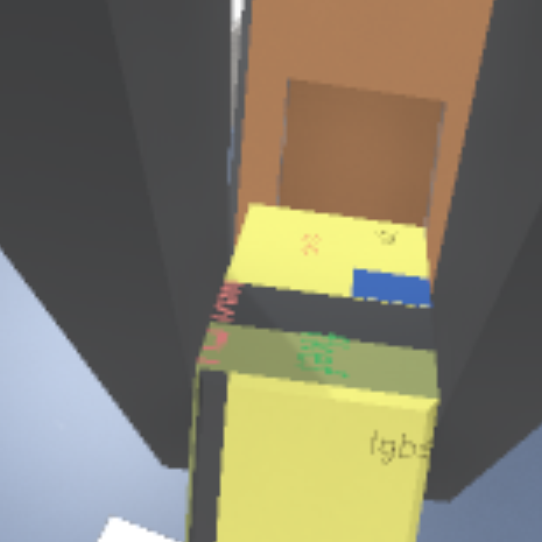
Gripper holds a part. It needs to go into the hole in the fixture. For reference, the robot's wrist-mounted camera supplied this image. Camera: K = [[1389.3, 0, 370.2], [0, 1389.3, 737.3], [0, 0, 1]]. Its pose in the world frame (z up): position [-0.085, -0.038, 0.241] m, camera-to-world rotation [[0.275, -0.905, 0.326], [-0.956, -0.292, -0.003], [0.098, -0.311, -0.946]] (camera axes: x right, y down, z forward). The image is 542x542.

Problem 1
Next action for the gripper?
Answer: Shift the part 2 mm right. Then guide it straight in.
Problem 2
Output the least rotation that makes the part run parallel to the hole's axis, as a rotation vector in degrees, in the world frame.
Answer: [0, 0, 0]
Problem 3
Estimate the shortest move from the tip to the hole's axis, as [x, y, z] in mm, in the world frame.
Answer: [0.0, -2.0, -0.5]
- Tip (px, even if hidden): (328, 300)
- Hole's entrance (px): (357, 173)
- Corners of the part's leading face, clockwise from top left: (257, 210), (416, 232), (394, 385), (245, 365)
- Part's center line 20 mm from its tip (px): (320, 369)
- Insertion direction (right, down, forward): [0.01, -0.56, 0.83]
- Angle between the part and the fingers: 46°
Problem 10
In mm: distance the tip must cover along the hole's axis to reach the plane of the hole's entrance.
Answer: Can't tell exactly when looking along the axis: probably 50 to 72 mm. A look from the side would settle it.
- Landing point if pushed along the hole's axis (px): (343, 166)
